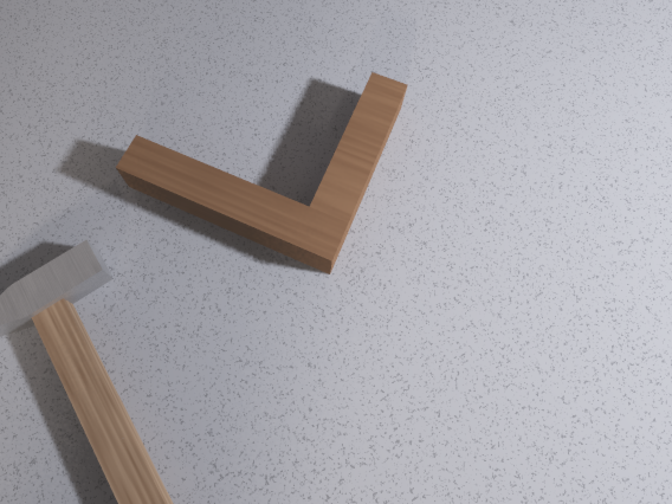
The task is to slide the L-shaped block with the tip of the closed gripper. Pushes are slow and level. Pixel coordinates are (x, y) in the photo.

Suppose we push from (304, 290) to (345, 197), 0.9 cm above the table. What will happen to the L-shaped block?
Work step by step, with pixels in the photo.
In the photo, it goes mostly up.
The center of mass is at (285, 182). Projected to the push's height, it's at (286, 186).
The push's line passes right of the center of mass.
Pushing up, right of the center of mass, turns it counterclockwise.
Answer: It slides, and turns counterclockwise by about 25° (seen from above).
